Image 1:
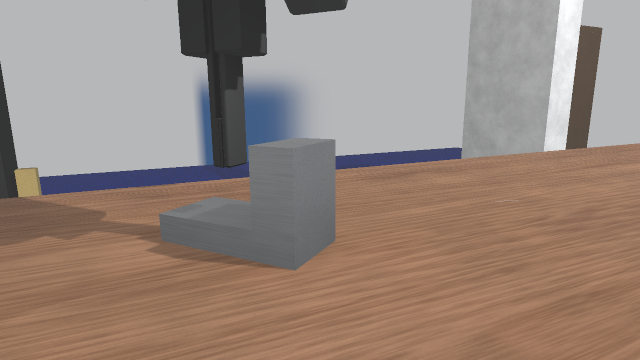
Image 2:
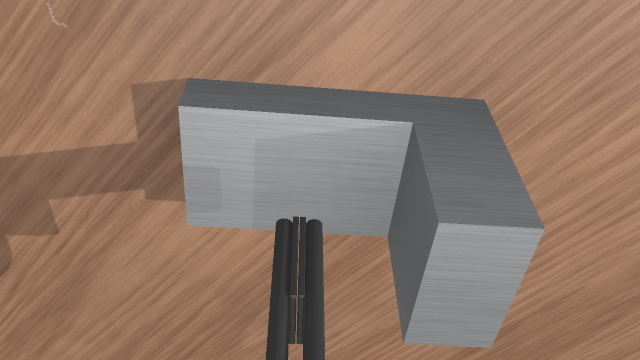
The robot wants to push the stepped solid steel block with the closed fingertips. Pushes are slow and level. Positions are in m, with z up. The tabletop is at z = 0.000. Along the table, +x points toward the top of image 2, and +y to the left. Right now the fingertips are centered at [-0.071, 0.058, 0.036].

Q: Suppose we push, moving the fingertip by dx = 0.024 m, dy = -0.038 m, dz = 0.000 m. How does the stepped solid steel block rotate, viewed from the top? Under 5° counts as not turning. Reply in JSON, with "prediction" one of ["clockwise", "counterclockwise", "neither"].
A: {"prediction": "clockwise"}

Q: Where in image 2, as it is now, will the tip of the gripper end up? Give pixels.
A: [491, 148]

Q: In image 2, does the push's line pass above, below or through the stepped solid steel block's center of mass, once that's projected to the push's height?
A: Above it

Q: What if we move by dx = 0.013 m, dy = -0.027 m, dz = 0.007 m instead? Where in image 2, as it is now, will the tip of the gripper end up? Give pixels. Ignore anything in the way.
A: [433, 219]
